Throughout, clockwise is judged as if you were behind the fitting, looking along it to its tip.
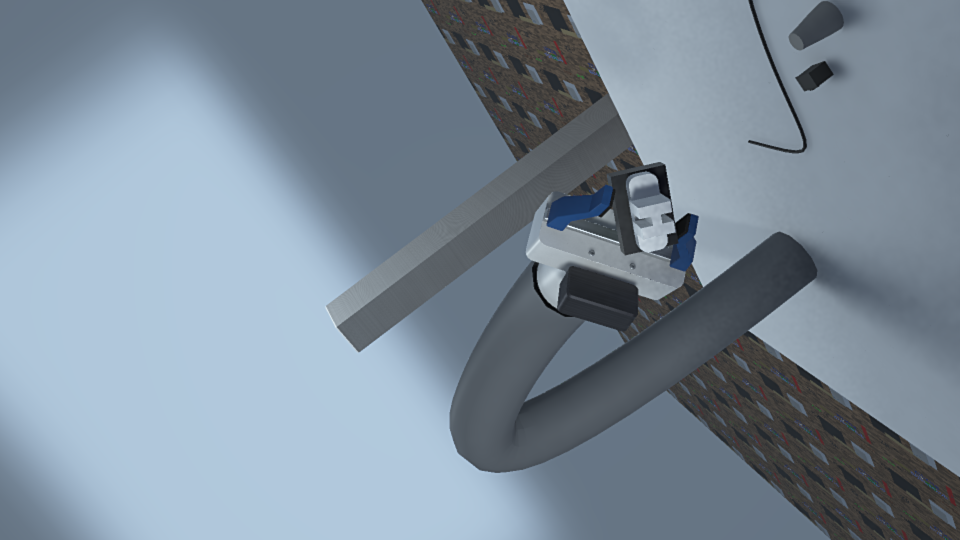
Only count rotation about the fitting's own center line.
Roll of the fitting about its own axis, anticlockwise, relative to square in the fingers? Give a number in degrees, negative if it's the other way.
-31
